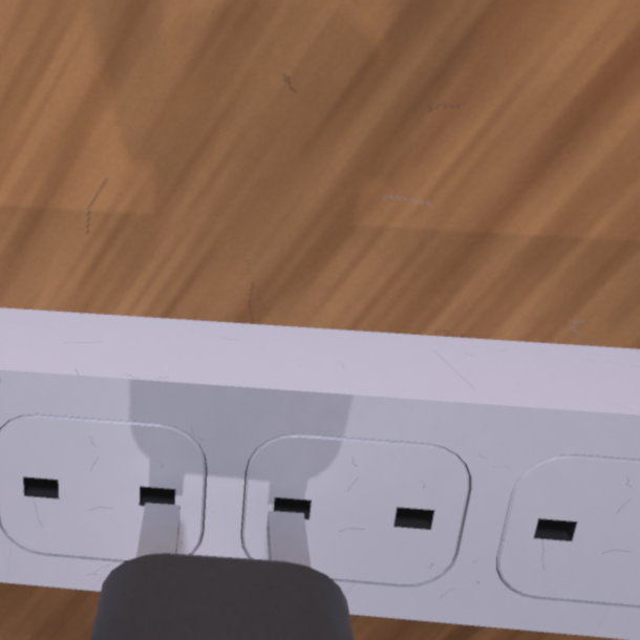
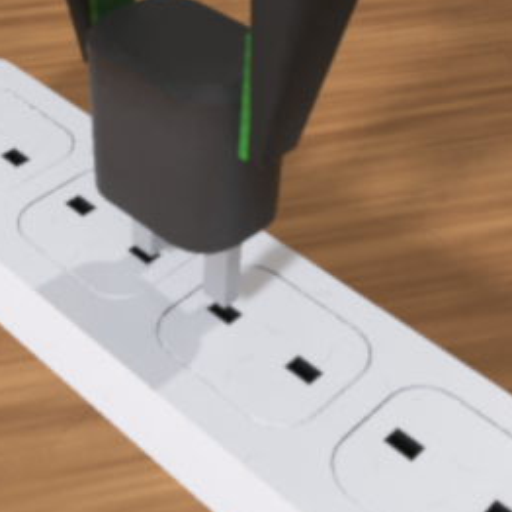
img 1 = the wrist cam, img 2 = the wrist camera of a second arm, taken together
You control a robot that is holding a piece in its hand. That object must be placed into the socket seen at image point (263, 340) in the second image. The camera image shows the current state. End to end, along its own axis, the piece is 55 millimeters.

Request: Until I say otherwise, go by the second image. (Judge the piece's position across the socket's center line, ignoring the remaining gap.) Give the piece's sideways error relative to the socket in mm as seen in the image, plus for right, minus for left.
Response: -16.8 mm
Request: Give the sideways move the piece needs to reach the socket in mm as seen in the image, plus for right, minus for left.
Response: +16.8 mm
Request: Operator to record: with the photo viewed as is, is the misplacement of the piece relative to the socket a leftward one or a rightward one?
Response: Leftward
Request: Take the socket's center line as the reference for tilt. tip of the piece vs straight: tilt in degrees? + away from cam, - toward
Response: -4°
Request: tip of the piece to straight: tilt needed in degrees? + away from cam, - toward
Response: +4°
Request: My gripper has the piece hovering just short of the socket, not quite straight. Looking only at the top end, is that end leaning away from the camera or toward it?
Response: Away from the camera.
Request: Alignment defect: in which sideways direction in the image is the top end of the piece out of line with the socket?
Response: Right
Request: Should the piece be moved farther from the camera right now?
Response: No
